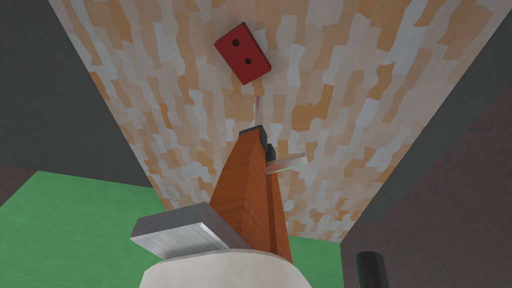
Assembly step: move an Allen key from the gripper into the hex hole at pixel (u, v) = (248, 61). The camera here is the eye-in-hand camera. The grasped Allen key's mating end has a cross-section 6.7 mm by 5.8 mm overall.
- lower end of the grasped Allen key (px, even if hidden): [259, 98]
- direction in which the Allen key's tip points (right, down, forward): [0.01, -0.68, 0.73]
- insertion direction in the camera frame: [0.15, -0.72, 0.68]
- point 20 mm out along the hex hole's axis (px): [244, 72]
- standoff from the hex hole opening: 44 mm
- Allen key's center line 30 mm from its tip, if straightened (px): [253, 122]
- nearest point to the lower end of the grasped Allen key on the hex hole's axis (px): [238, 86]
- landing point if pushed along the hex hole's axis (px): [265, 71]
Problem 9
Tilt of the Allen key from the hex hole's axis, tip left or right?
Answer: left
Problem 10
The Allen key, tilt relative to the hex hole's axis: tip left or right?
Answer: left
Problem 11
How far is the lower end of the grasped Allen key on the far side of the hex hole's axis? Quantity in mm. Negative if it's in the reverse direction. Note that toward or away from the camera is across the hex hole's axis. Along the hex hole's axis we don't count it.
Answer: 4
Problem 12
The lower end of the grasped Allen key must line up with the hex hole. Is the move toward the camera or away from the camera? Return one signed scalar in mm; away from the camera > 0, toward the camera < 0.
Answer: -4
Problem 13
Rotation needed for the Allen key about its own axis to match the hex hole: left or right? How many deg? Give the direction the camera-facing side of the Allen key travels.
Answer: Can't tell exactly from this view: probably between 20.0° left and 14.0° right. I'd look again from closer, or from another side.
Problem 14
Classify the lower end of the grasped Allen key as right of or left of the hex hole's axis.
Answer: right
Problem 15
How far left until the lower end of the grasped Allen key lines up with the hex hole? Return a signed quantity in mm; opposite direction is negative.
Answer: 18
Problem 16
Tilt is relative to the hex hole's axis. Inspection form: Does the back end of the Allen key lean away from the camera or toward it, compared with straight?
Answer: The back end leans 6.0° toward the camera.
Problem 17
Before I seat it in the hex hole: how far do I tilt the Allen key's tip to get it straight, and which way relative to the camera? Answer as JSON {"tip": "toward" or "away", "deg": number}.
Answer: {"tip": "toward", "deg": 6.0}
